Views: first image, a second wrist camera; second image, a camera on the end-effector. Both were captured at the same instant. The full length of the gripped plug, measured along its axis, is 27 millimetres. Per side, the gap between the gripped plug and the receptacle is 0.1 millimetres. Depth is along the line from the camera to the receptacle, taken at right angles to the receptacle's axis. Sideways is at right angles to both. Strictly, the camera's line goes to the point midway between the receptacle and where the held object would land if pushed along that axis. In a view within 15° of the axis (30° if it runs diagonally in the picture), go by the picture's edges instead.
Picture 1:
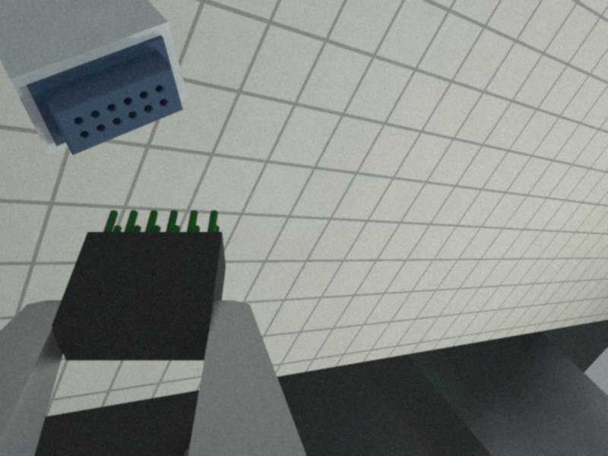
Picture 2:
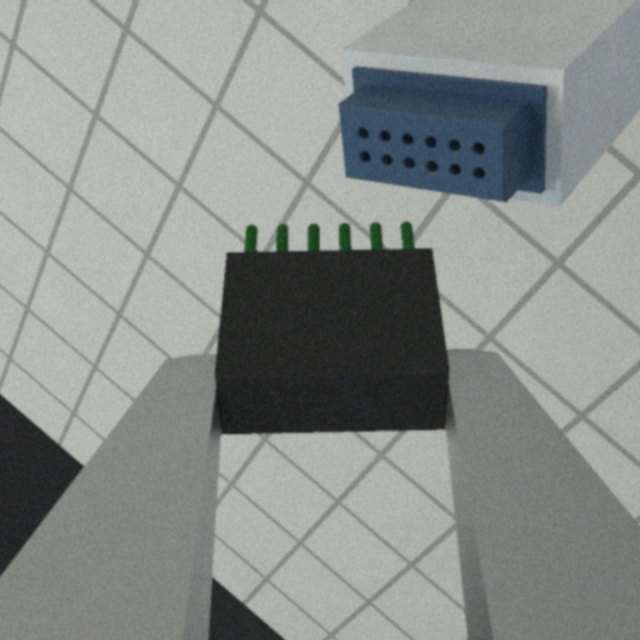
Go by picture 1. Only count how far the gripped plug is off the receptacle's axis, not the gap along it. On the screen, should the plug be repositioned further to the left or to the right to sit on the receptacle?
It should be repositioned further to the right.
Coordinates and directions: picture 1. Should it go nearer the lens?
Yes
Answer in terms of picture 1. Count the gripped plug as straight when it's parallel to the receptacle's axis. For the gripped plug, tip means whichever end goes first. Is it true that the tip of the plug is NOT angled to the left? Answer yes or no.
yes
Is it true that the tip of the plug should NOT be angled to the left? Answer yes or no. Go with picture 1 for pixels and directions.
no
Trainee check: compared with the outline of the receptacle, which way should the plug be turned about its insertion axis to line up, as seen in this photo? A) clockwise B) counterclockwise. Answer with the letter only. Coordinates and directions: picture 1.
B
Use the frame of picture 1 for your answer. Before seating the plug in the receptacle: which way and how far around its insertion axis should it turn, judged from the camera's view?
counterclockwise 6.7°
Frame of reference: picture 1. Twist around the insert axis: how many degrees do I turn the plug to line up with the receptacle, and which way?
6.7°, counterclockwise
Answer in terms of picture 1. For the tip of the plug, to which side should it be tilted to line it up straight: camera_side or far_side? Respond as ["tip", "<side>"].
["tip", "camera_side"]
